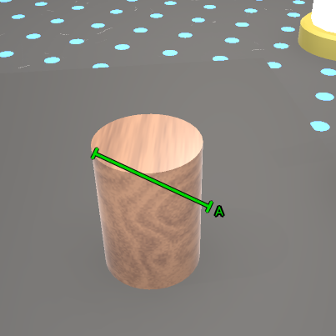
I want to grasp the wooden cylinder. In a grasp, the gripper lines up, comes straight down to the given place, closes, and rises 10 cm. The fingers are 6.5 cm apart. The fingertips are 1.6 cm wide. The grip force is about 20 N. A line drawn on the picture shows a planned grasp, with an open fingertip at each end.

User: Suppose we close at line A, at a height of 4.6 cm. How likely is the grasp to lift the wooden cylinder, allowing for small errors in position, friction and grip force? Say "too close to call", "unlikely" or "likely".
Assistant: likely
